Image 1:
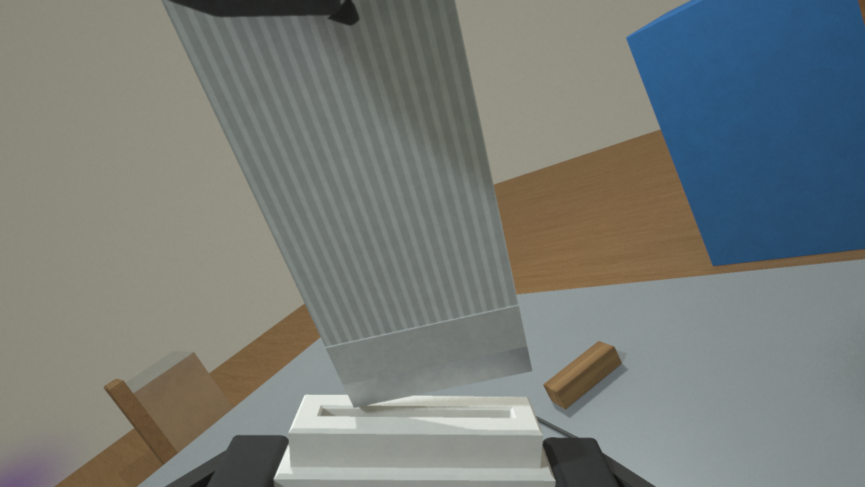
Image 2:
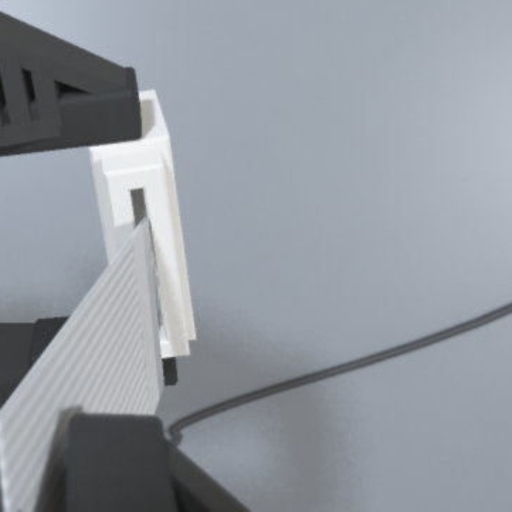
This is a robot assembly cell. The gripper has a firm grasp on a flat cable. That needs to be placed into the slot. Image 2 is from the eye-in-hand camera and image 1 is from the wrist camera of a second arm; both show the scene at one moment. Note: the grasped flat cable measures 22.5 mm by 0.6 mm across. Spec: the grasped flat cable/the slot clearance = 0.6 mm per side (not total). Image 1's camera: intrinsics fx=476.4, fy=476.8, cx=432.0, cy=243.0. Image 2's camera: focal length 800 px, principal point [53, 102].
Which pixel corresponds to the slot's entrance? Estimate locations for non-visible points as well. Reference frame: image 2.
[148, 269]
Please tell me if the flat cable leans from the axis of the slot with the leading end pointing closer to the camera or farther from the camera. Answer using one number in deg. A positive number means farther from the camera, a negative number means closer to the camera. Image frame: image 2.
+17
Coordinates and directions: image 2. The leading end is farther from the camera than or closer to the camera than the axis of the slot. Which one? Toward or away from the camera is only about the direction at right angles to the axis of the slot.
farther
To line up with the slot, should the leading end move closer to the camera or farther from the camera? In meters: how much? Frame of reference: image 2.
0.0029 m closer
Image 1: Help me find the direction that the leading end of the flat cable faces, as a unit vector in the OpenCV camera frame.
[0.25, 0.85, 0.47]
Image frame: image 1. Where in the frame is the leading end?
[441, 388]
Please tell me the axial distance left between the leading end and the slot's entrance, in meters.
0.0033
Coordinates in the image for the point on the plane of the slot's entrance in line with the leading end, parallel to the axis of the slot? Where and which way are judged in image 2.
[151, 287]
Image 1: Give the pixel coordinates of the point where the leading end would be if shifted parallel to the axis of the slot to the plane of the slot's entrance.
[440, 411]
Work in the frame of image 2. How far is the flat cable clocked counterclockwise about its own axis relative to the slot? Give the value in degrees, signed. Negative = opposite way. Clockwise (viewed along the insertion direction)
-1
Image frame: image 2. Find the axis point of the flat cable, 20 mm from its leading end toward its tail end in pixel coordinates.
[122, 365]
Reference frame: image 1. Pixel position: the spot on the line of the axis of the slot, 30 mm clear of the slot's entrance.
[421, 167]
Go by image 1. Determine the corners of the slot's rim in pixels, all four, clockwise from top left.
[322, 406], [510, 408], [513, 416], [319, 414]
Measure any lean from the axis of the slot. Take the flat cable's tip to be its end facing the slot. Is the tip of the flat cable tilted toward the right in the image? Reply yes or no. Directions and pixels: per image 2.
yes
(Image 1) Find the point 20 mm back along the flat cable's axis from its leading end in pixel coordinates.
[394, 250]
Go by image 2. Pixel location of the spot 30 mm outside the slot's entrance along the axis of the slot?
[179, 435]
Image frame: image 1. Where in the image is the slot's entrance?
[417, 411]
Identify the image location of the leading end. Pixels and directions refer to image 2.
[154, 301]
